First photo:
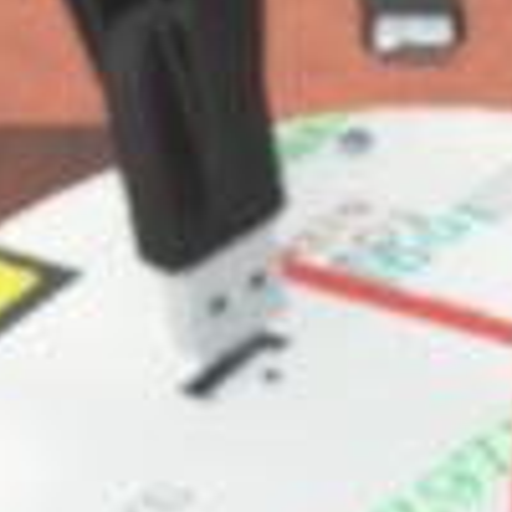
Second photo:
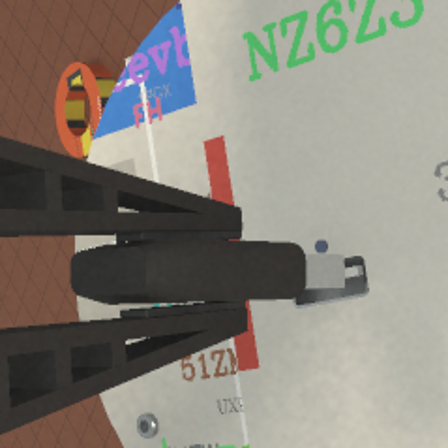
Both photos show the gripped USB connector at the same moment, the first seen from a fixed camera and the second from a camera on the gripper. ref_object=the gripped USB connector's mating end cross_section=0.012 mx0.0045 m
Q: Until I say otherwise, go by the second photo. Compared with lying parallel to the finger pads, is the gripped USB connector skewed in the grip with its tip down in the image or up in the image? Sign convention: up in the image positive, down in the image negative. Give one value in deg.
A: -2
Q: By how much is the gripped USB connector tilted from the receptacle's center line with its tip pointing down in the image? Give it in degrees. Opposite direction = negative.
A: 2
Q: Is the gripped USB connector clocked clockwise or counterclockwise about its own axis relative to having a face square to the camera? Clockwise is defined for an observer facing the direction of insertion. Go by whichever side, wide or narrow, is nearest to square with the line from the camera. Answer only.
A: Counterclockwise
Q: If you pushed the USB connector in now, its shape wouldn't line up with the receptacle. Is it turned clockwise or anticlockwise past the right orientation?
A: It's turned clockwise past it.
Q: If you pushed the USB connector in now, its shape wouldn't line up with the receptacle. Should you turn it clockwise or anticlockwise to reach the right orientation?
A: Turn it anticlockwise.
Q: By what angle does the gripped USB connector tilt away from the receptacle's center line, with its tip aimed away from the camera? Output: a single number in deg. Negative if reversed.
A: 0
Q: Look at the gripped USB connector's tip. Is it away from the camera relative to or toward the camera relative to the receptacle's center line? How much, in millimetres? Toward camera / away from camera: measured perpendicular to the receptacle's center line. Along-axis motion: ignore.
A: 0.4 mm toward
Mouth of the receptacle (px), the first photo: (234, 365)
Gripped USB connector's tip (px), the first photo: (232, 332)
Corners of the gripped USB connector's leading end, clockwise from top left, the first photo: (174, 352), (262, 298), (291, 311), (203, 367)
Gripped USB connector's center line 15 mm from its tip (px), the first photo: (208, 209)
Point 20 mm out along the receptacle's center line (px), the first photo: (196, 200)
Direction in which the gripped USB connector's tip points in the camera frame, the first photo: [0.24, 0.80, 0.54]
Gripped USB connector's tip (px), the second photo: (309, 272)
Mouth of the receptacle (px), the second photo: (327, 282)
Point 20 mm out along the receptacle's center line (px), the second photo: (240, 289)
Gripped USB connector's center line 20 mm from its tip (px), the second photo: (217, 272)
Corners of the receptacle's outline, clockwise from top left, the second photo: (291, 273), (361, 258), (366, 292), (296, 306)
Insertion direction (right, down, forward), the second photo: [0.60, -0.04, 0.80]
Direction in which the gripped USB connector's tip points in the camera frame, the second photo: [0.61, 0.00, 0.79]
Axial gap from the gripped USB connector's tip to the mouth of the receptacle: 4.9 mm
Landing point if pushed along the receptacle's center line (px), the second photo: (329, 271)
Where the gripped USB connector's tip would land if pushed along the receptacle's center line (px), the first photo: (241, 371)
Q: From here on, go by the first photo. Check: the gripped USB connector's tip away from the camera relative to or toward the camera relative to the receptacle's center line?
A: Toward
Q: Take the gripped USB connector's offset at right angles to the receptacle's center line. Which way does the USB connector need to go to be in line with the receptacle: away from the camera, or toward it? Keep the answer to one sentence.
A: It needs to go away from the camera.
